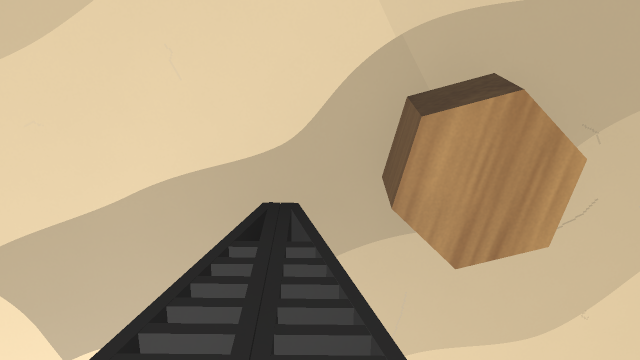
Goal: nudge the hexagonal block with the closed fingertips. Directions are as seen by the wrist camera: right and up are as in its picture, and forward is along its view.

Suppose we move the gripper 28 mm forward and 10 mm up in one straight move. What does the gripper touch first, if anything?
The table
